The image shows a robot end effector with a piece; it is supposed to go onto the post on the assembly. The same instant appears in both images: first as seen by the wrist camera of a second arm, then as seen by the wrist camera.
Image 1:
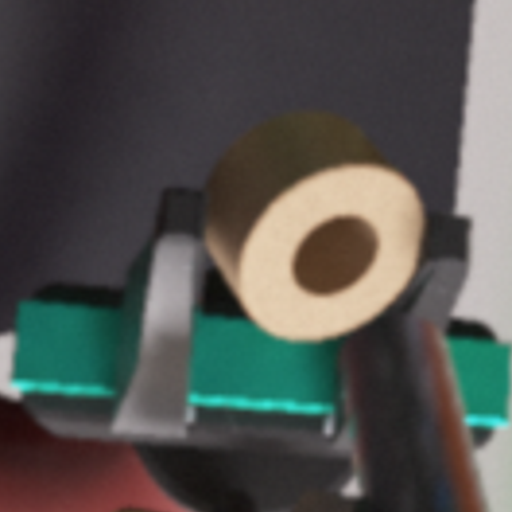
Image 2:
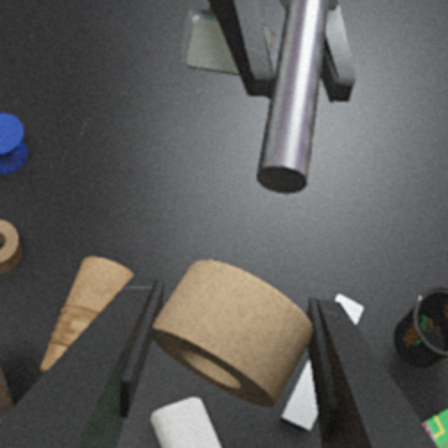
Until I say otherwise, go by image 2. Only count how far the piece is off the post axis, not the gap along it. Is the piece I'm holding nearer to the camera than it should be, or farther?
It's nearer than it should be.
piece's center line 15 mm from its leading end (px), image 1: [290, 197]
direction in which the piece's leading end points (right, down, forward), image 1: [0.49, 0.59, -0.64]
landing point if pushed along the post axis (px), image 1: [361, 413]
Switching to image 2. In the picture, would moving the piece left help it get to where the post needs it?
No
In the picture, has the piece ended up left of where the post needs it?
Yes
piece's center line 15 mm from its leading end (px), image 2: [211, 368]
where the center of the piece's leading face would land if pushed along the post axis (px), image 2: [275, 159]
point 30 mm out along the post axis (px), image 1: [365, 218]
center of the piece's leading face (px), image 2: [251, 302]
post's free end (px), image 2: [281, 180]
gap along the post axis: 33.0 mm
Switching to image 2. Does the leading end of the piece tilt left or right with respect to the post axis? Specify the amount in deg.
right, 20 degrees
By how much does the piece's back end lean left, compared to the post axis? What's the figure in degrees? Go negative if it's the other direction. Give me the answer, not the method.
20
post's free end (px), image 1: [393, 359]
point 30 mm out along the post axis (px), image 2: [262, 303]
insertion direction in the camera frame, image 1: [0.17, 0.58, -0.79]
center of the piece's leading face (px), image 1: [335, 256]
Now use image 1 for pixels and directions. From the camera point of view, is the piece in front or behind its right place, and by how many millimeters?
Behind, 6.5 mm
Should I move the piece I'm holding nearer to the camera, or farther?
I should move it nearer.
